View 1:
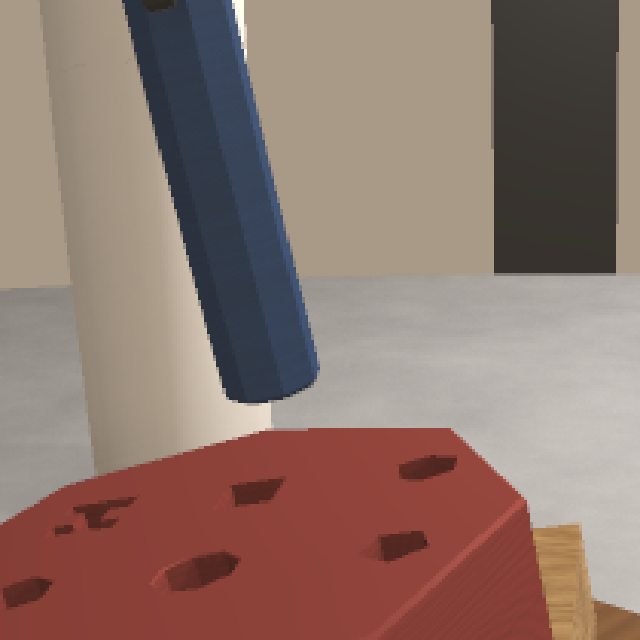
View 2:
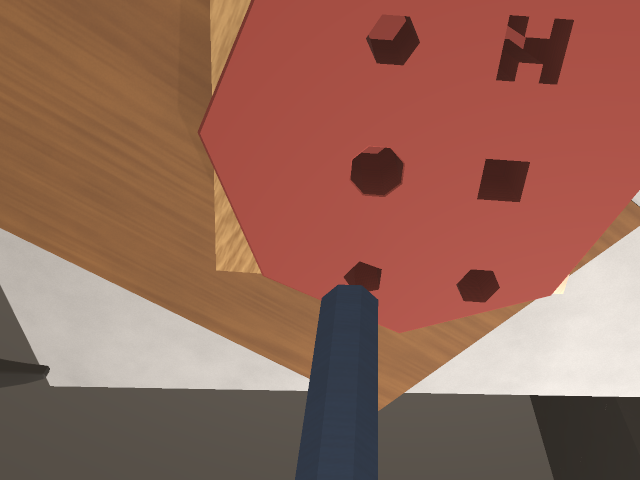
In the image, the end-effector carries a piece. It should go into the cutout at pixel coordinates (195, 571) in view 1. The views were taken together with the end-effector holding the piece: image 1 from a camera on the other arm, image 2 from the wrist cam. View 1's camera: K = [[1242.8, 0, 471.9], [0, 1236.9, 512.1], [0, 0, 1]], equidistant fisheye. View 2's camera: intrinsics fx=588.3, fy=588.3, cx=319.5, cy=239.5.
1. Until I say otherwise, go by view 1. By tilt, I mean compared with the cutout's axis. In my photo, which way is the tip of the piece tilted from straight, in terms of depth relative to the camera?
Away from the camera
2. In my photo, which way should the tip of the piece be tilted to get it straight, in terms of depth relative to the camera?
Toward the camera
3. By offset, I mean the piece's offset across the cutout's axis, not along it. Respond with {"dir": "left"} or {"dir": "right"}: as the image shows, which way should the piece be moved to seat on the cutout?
{"dir": "left"}
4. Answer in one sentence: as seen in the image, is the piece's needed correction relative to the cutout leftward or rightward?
Its needed correction is leftward.
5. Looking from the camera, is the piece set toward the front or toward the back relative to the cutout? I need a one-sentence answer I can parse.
It is set toward the front.
